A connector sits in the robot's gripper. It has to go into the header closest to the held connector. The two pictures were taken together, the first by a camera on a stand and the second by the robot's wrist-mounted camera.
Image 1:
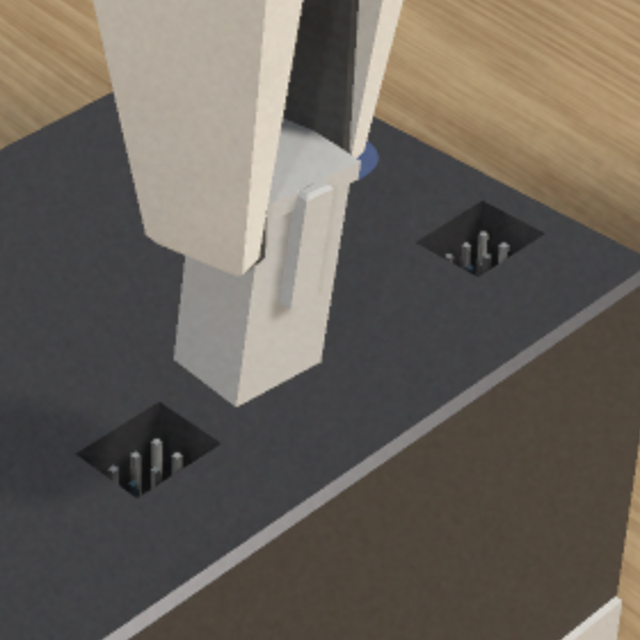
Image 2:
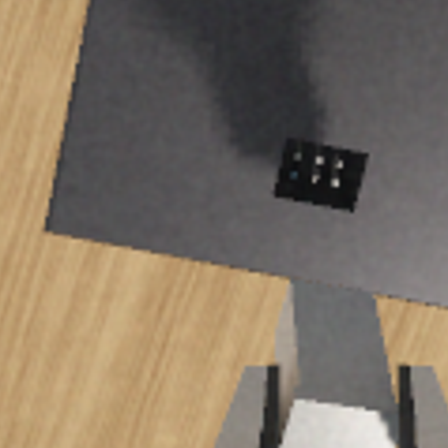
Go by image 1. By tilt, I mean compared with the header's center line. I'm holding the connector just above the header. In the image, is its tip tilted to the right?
No

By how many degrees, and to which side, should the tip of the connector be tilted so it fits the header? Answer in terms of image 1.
6° to the right

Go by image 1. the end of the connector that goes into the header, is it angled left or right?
left

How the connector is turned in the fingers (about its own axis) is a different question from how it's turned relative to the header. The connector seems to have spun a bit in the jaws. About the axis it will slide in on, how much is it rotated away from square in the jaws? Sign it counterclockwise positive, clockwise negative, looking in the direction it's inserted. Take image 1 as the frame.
-15°

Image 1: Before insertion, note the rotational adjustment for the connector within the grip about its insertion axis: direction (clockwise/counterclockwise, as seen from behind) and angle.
Counterclockwise, 15°

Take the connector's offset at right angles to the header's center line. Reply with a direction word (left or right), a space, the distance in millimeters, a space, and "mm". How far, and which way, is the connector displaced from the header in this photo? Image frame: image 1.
right 9.7 mm

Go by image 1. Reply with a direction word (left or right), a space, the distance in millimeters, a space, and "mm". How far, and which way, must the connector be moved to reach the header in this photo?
left 9.7 mm

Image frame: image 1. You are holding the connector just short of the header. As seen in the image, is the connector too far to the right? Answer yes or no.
Yes

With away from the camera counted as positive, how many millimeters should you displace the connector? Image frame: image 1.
6.2 mm

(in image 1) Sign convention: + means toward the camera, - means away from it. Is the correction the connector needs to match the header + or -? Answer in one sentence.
The correction is -.

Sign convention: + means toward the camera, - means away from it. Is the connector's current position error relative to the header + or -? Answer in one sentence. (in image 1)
The error is +.
